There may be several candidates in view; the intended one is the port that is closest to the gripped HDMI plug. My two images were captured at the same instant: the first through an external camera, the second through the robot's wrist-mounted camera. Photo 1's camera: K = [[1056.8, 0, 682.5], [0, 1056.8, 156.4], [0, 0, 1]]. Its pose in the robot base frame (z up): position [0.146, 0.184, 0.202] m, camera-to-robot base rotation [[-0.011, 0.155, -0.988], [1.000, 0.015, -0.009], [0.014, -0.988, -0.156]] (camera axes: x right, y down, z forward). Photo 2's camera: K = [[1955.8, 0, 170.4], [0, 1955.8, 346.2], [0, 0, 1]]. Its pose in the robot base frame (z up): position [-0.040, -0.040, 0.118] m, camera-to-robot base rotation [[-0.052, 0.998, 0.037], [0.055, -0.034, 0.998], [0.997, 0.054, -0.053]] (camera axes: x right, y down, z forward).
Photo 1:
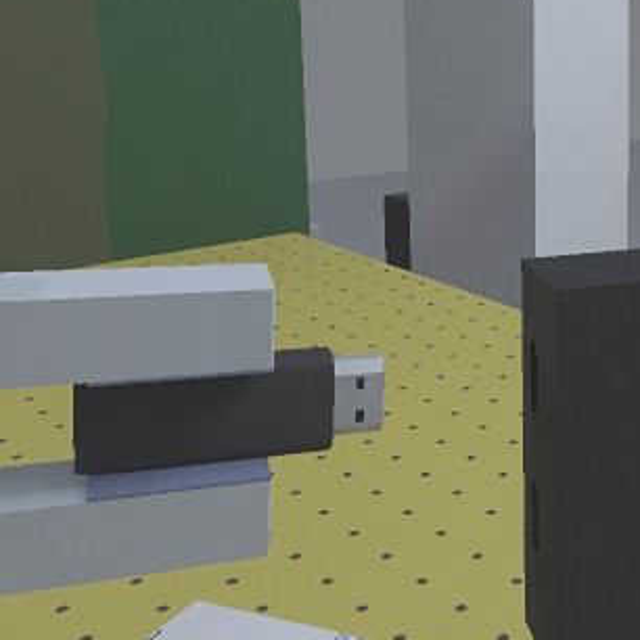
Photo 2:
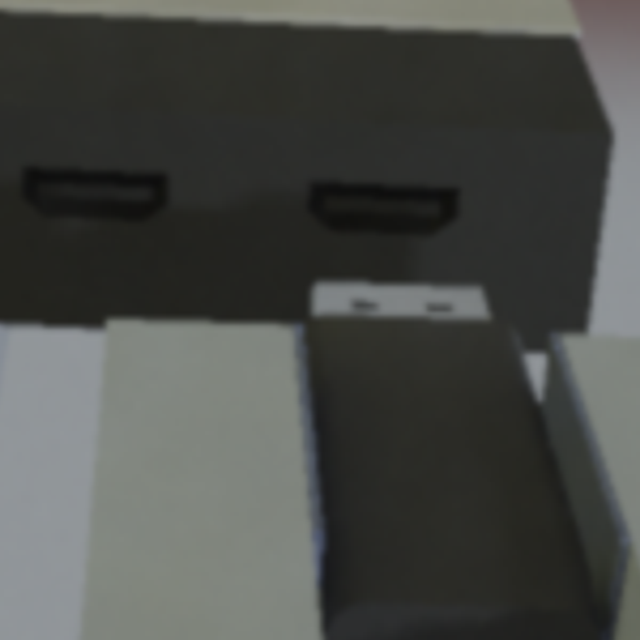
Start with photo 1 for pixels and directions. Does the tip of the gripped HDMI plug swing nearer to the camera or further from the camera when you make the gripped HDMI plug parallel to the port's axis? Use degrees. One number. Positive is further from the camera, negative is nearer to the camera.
-2
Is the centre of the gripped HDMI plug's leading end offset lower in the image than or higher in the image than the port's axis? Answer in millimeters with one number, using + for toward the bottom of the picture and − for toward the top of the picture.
-1
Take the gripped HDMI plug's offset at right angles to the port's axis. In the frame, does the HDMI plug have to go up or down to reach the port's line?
It has to go down in the frame.
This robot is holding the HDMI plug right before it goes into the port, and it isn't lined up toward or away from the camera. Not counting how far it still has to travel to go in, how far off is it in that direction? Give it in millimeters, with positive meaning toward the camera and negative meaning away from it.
-2 mm
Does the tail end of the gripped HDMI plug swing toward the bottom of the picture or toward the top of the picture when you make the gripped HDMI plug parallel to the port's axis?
Down
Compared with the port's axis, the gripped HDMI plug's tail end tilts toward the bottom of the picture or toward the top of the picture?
Up
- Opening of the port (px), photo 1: (534, 378)
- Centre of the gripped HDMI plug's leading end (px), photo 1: (382, 393)
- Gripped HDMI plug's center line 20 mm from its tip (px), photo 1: (265, 403)
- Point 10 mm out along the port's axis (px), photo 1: (482, 385)
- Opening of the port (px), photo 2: (382, 209)
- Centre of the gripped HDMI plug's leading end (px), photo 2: (395, 308)
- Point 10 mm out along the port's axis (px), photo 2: (385, 249)
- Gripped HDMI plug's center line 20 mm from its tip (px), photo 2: (417, 425)
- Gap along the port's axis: 28 mm
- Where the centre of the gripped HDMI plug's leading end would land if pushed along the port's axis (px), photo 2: (386, 188)
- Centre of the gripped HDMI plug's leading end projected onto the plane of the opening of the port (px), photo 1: (531, 373)
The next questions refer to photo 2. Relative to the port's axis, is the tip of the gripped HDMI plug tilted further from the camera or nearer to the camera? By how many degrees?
2 degrees nearer
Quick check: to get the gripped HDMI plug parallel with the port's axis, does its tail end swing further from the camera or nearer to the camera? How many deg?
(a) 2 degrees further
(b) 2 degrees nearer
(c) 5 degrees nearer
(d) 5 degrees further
b
